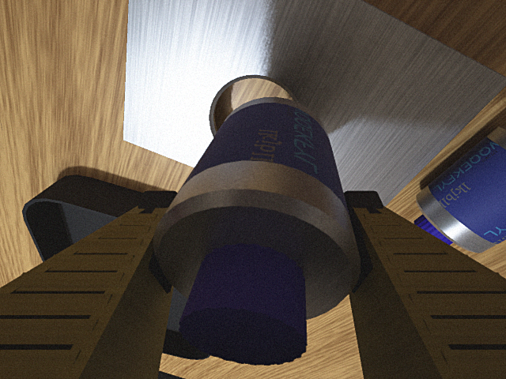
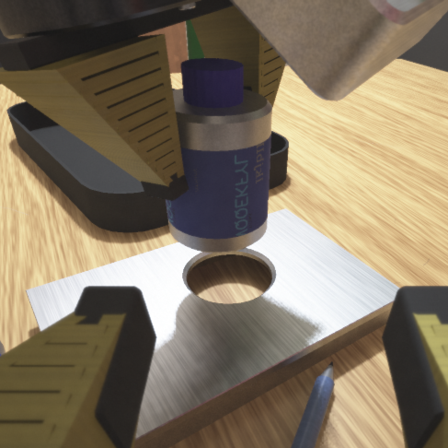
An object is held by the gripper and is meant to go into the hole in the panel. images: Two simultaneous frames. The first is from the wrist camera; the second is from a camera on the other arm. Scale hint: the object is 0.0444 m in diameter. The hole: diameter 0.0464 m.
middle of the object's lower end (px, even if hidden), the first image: (272,152)
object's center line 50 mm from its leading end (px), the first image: (255,254)
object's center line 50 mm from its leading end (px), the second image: (214,116)
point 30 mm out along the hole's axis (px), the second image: (228,223)
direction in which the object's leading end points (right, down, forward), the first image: [0.12, -0.59, 0.80]
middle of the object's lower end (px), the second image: (219,228)
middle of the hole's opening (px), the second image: (229,272)
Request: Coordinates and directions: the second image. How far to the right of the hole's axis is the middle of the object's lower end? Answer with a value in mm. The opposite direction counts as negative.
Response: -4.6
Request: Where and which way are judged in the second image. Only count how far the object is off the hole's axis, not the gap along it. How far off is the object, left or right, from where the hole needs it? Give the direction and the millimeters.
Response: 4.6 mm left
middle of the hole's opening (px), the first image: (255,125)
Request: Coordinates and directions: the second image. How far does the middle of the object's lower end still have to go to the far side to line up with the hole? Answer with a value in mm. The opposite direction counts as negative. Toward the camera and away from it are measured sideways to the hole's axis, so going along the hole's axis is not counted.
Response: 11.3
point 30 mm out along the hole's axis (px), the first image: (246,153)
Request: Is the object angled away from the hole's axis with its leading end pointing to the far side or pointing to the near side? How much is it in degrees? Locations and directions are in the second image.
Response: 0°
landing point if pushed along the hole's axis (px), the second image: (221,285)
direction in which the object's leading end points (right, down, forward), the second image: [-0.04, 0.79, 0.62]
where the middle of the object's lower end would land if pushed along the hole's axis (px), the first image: (277,120)
